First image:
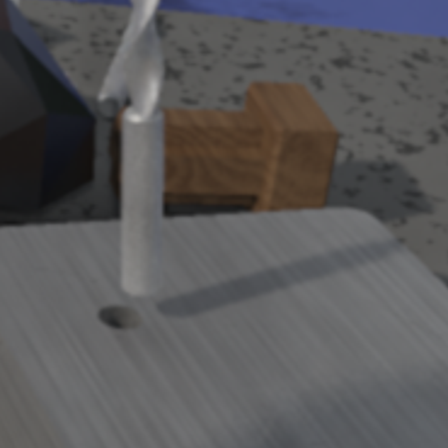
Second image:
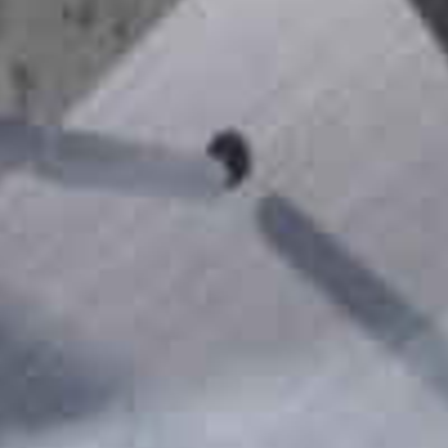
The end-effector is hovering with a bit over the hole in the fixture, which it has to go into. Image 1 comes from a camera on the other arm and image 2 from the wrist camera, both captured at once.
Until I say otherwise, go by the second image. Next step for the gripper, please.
Tilt the bit's back end 7 degrees down in the image, pivoting on its leading end. Move the bit 2 mm up in the image and 1 mm away from the camera. Then push it straight in.
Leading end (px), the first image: (142,290)
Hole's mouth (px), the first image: (120,317)
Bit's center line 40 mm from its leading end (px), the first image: (143,21)
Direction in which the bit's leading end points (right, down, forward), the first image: [0.00, 0.90, 0.43]
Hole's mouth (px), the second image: (227,159)
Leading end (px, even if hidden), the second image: (210,181)
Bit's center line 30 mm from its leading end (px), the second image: (8,146)
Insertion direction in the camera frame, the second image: [0.46, 0.03, 0.89]
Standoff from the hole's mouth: 5 mm
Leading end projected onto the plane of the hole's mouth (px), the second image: (235,180)
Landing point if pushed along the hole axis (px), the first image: (137,317)
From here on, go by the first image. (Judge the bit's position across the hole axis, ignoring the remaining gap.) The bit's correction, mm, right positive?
-2 mm
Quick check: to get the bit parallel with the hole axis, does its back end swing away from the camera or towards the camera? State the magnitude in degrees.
0 degrees
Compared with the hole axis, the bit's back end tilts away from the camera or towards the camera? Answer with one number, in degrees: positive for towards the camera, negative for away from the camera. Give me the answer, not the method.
0
